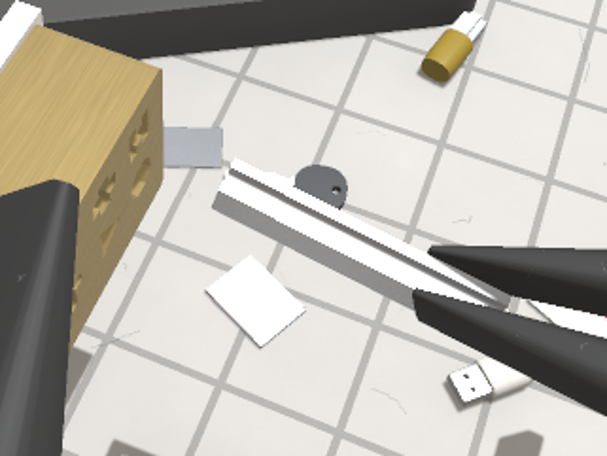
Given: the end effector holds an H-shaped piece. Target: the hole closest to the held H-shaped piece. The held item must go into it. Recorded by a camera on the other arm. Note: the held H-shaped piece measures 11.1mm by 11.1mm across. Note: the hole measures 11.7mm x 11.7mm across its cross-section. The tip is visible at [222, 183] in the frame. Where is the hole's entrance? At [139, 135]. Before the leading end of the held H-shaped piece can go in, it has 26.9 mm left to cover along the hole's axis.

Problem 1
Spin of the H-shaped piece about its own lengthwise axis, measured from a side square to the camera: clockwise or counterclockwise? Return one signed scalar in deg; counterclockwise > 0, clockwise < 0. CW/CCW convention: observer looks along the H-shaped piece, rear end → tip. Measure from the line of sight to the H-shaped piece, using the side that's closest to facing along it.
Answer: -29
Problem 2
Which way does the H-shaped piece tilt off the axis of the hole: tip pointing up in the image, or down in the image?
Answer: up
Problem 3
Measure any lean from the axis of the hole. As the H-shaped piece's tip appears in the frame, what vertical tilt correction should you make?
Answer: Tip tilted down
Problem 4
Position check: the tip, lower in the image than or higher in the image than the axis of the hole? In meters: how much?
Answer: lower, 0.004 m
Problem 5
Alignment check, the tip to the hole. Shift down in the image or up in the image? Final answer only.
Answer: up
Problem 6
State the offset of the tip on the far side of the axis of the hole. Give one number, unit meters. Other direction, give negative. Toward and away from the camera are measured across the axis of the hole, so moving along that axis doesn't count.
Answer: -0.001
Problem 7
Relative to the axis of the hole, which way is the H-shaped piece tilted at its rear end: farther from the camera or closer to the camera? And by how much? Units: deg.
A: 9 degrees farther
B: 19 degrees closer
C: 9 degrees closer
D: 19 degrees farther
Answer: A
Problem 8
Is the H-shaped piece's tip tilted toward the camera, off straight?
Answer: Yes.
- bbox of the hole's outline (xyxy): [129, 108, 148, 162]
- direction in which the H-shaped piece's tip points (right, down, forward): [-0.89, -0.44, 0.10]
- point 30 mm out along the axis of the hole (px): [239, 172]
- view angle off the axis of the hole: 74 degrees
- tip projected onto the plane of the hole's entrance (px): [133, 149]
